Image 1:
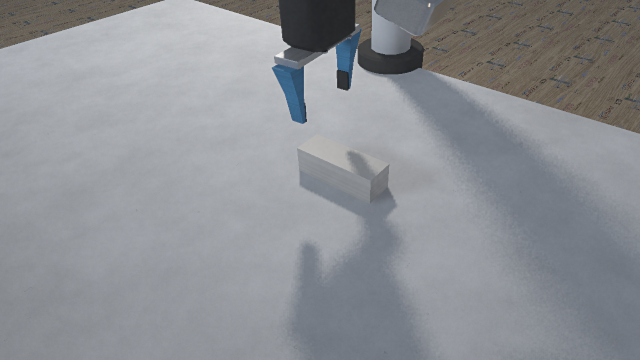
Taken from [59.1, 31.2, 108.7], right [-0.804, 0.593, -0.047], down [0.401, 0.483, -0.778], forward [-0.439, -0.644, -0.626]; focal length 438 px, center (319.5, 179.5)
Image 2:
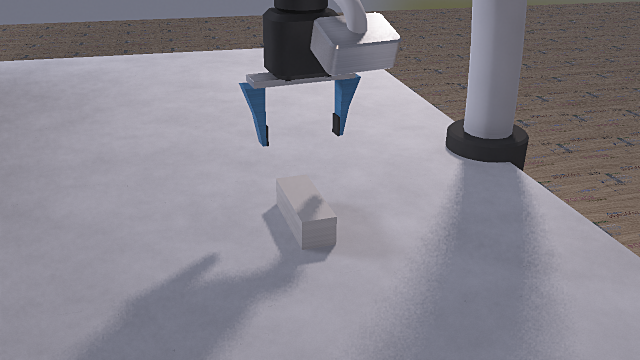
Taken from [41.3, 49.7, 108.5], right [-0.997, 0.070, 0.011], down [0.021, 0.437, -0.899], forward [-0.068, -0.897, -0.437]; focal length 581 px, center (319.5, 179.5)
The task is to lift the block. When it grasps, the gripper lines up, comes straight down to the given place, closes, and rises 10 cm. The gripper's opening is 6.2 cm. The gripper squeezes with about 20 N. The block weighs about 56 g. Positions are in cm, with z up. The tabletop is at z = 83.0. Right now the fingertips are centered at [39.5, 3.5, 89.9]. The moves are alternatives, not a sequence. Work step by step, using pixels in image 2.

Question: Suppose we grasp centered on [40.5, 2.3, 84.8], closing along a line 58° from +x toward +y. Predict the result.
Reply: Open fingertips: [271, 200] and [306, 173]
Their height above the table: 1.8 cm
Way in: clear.
The fingers overlap it by 0.8 cm from their tips.
They meet a corner or a slope.
That's too steep for friction to hold.
Answer: It slips out as the fingers close.

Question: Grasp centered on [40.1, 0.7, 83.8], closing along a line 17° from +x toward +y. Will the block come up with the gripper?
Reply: Open fingertips: [261, 193] and [324, 183]
Their height above the table: 0.8 cm
Way in: clear.
Between the pads: nothing. They close 0.4 cm to the side of it.
Answer: No

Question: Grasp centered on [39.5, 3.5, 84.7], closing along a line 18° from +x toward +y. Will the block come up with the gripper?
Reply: Open fingertips: [268, 199] and [333, 187]
Their height above the table: 1.7 cm
Way in: clear.
The fingers overlap it by 0.9 cm from their tips.
Width at the pads: 3.0 cm
Once gripped, the pads press on it about 5° from head-on.
Weight: about 56 g
Center of mass: [304, 209], 2.3 cm horizontally from the middle of where it's gripped
The pads can hold that.
Answer: Yes.

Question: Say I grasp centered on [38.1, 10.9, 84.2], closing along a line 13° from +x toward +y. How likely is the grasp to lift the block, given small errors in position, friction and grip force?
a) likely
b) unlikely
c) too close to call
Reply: Open fingertips: [284, 246] and [360, 235]
Their height above the table: 1.2 cm
Way in: clear.
Between the pads: nothing. They close 0.5 cm to the side of it.
Answer: b

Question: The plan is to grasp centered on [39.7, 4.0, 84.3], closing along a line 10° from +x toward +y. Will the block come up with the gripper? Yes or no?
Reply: Open fingertips: [265, 202] and [333, 195]
Their height above the table: 1.3 cm
Way in: clear.
The fingers overlap it by 1.2 cm from their tips.
Width at the pads: 2.9 cm
Once gripped, the pads press on it head-on.
Weight: about 56 g
Center of mass: [304, 209], 1.9 cm horizontally from the middle of where it's gripped
The pads can hold that.
Answer: Yes

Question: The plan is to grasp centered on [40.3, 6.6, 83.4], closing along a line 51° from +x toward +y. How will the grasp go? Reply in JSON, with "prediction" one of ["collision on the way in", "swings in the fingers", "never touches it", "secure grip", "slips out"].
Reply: Open fingertips: [270, 238] and [314, 209]
Their height above the table: 0.4 cm
Way in: a finger hits the block at [309, 186].
Answer: {"prediction": "collision on the way in"}

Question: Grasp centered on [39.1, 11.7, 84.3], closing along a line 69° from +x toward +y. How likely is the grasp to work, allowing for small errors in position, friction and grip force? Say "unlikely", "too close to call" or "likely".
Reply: Open fingertips: [298, 267] and [322, 226]
Their height above the table: 1.3 cm
Way in: a finger hits the block at [317, 211].
Answer: unlikely
